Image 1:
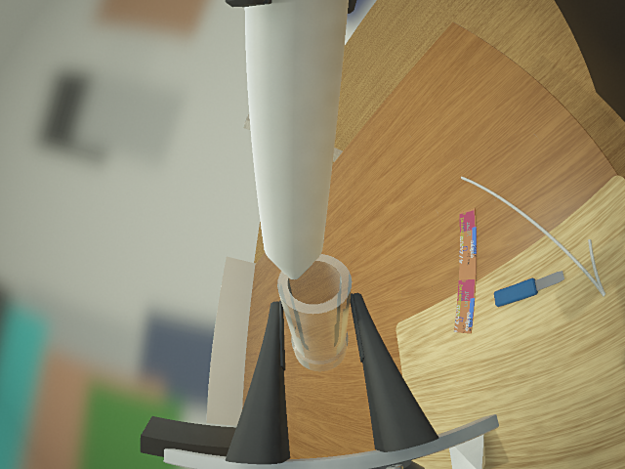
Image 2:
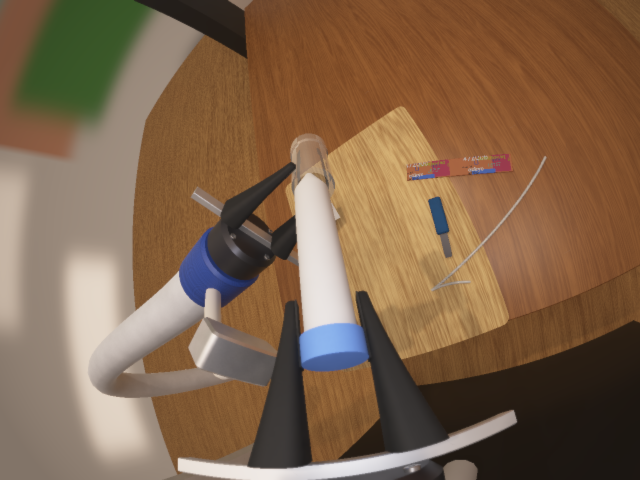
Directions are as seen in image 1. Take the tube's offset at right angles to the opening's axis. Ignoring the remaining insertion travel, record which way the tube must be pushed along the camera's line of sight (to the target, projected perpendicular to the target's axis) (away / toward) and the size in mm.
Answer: Toward, 4.6 mm
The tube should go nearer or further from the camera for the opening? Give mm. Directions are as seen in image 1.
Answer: Nearer, 4.6 mm.
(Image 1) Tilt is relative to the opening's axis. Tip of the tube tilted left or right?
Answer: Left
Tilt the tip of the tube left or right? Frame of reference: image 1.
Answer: Right
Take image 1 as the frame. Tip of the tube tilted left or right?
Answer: Left
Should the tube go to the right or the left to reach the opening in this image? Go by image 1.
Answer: The right
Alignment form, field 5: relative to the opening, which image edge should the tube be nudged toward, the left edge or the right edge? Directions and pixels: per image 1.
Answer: Right edge
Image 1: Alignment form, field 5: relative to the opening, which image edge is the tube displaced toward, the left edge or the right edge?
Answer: Left edge
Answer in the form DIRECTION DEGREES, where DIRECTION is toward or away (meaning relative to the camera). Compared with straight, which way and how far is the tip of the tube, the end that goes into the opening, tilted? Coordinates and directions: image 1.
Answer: away 4
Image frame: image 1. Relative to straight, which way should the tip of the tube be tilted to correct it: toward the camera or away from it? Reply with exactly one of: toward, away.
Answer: toward
